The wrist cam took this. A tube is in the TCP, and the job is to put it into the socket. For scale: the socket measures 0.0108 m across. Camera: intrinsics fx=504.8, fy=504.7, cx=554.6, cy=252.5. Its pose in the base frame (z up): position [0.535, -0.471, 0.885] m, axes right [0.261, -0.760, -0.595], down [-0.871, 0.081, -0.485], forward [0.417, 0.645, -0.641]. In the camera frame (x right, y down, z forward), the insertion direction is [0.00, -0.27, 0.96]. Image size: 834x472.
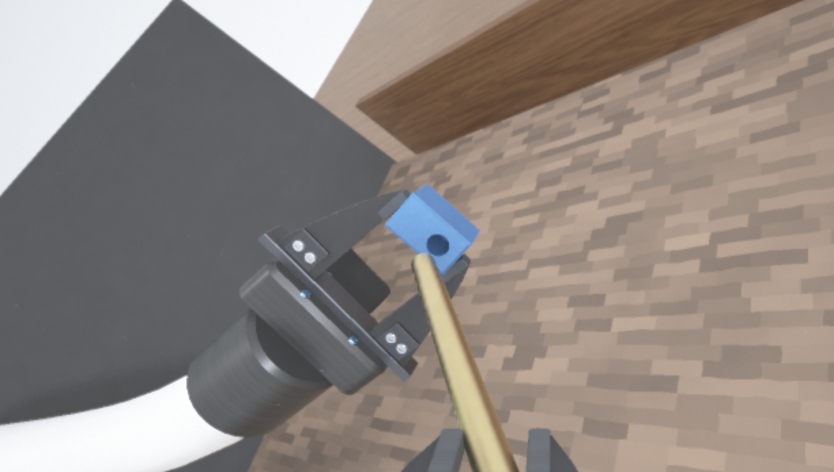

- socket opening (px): x=437, y=245
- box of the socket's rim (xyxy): [426, 234, 449, 256]
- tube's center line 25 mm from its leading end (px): x=432, y=291
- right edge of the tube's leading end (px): x=435, y=262
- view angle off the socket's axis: 19°
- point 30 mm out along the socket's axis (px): x=421, y=263
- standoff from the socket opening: 25.7 mm
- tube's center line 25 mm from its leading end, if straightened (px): x=406, y=283
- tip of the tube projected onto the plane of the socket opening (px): x=436, y=248
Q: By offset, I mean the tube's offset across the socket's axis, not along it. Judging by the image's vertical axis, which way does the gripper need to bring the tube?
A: Up
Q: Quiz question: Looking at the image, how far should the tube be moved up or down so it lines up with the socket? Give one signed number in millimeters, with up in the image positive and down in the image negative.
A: +1.4 mm
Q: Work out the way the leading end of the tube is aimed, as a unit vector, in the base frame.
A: [0.60, 0.79, -0.13]
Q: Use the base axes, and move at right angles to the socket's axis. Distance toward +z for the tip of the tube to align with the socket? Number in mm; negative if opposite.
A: 0.6
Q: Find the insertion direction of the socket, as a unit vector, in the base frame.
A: [0.63, 0.60, -0.48]
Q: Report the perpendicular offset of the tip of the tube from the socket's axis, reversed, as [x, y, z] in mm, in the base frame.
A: [1.1, -0.7, 0.6]
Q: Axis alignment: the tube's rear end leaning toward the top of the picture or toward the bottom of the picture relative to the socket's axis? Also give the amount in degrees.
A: 9° down
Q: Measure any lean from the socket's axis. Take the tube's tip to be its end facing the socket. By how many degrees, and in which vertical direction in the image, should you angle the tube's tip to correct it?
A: 9° down
